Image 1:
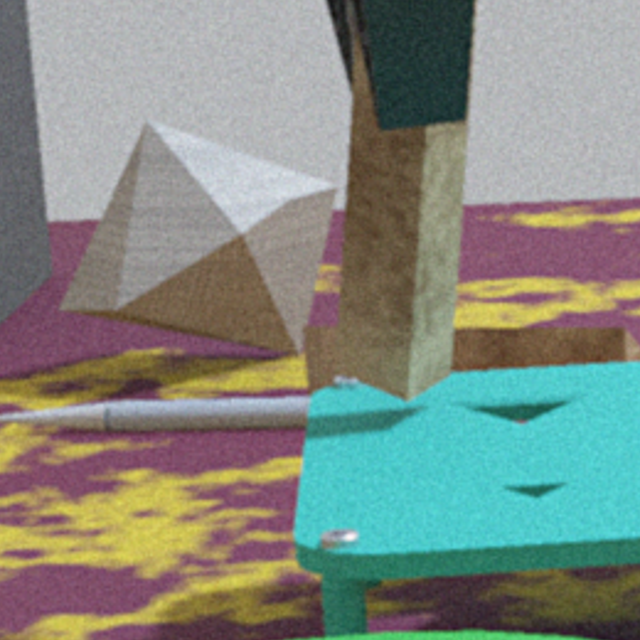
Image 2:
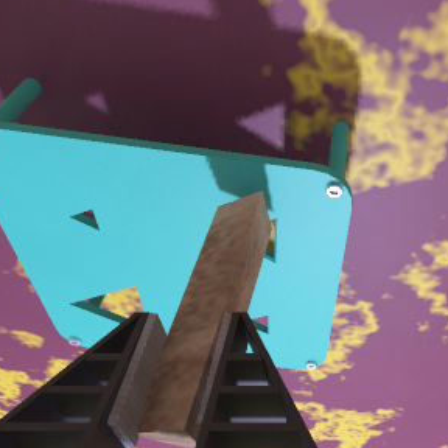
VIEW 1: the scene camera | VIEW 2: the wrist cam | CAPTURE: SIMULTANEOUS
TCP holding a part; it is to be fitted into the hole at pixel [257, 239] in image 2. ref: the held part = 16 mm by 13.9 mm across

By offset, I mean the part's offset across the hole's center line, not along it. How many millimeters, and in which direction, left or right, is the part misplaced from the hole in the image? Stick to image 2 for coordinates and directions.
3.9 mm, left

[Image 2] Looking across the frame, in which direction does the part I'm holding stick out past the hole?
To the left.

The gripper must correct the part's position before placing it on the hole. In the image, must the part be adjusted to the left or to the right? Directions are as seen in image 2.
To the right

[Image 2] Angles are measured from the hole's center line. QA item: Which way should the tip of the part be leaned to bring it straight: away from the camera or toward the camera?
The tip should be leaned 8° away from the camera.

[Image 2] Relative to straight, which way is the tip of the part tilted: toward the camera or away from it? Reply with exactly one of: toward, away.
toward

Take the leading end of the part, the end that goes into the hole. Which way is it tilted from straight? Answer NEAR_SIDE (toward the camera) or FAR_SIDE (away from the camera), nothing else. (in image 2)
NEAR_SIDE

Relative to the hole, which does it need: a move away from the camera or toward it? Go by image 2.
away

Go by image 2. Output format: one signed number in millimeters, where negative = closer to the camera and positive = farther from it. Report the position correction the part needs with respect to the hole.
15.9

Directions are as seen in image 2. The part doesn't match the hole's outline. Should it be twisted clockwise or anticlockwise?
clockwise

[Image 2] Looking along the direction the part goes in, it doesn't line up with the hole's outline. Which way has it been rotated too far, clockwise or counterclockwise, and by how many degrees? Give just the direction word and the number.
counterclockwise 8

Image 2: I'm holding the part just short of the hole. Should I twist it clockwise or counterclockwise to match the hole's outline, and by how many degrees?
Clockwise, 8 degrees.

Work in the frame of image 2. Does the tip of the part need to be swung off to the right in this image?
No.
